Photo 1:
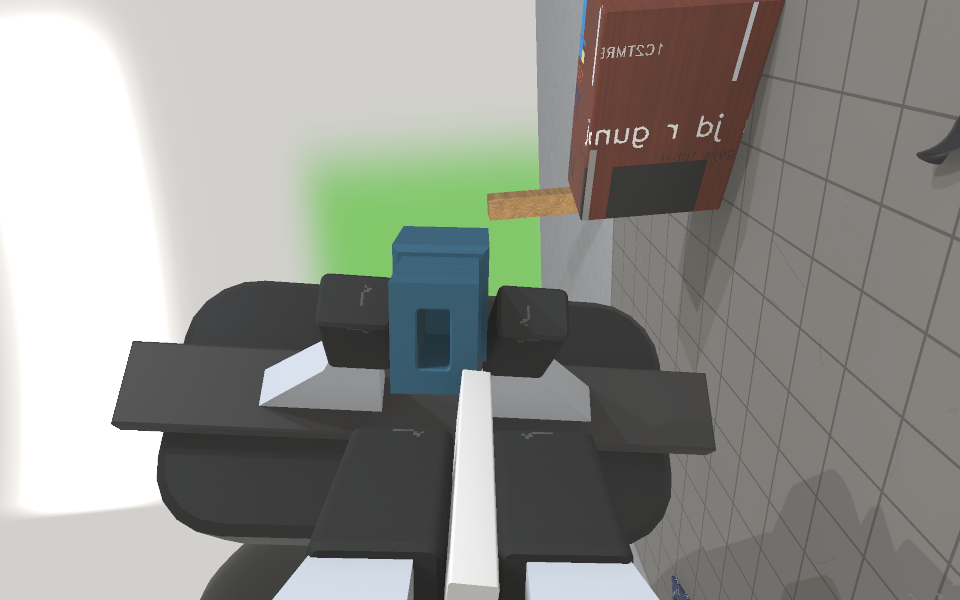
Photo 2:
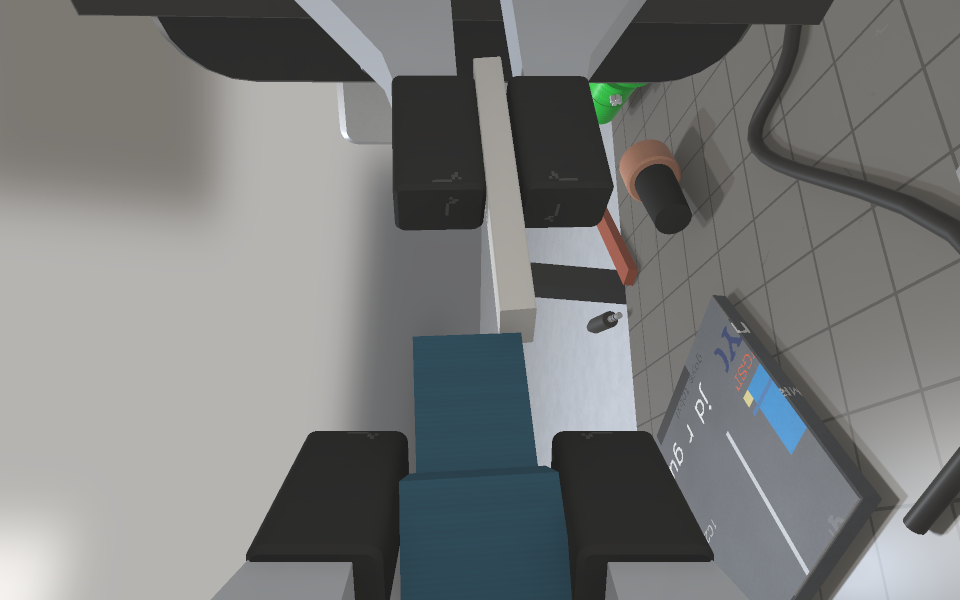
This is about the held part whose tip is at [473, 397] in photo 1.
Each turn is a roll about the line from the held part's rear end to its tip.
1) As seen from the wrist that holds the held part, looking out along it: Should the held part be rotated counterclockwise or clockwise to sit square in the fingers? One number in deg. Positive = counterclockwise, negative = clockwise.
5
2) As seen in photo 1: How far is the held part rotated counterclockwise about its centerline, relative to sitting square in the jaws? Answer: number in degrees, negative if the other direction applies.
-5
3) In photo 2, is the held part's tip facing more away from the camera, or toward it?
Toward
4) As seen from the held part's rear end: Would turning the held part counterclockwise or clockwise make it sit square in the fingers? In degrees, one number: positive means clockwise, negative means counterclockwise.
-5
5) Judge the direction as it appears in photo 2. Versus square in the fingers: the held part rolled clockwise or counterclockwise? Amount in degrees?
5° counterclockwise
